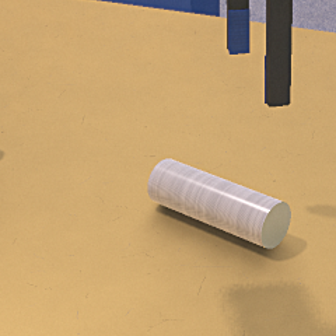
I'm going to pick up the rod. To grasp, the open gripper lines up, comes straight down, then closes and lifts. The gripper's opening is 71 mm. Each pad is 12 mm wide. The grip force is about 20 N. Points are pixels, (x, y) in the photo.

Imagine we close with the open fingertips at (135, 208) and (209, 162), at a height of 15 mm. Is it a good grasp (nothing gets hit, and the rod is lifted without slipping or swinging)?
Yes
